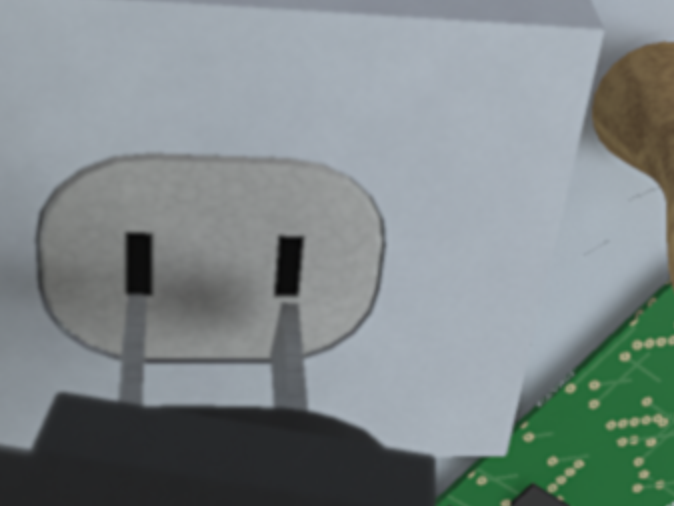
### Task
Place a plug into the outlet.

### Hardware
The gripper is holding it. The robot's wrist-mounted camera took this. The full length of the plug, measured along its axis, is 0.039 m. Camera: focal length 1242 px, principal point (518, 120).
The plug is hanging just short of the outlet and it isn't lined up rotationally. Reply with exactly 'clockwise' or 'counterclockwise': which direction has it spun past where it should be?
clockwise
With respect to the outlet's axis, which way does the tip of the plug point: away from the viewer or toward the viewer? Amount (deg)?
toward, 3°
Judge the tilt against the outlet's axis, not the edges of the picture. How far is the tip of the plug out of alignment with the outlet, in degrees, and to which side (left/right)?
2 degrees, left
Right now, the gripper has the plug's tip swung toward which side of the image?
Left
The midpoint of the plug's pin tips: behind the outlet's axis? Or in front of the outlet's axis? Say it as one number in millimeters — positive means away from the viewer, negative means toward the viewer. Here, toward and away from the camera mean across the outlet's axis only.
+4
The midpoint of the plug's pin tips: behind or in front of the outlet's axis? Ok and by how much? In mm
behind, 4 mm
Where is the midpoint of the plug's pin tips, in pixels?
(210, 321)
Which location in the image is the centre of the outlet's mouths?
(215, 265)
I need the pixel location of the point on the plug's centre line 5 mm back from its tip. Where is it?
(211, 365)
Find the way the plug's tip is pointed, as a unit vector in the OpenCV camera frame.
[-0.20, -0.60, 0.78]
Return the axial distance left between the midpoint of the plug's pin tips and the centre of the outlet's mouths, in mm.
3 mm
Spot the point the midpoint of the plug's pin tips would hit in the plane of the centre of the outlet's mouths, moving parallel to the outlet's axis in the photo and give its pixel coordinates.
(211, 297)
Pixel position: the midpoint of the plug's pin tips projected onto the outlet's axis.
(213, 289)
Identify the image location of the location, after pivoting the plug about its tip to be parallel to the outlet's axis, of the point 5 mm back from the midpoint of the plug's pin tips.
(208, 363)
